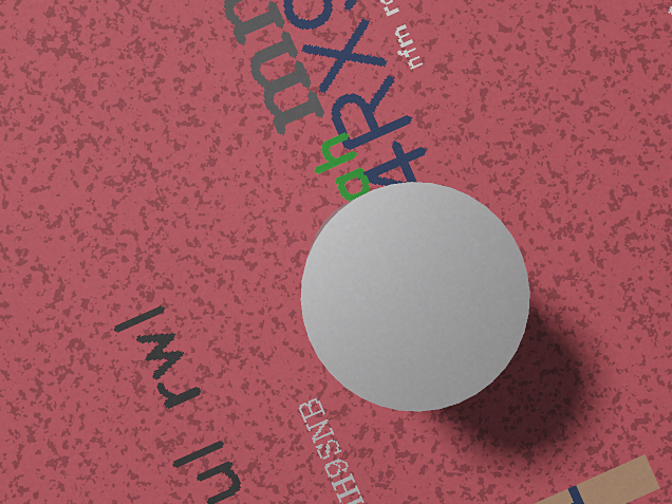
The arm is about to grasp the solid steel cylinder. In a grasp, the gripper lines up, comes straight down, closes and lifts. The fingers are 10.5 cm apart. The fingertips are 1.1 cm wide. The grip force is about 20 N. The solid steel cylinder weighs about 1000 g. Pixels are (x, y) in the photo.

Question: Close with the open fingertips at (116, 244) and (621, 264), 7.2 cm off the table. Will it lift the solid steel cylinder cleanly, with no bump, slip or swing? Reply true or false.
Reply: true
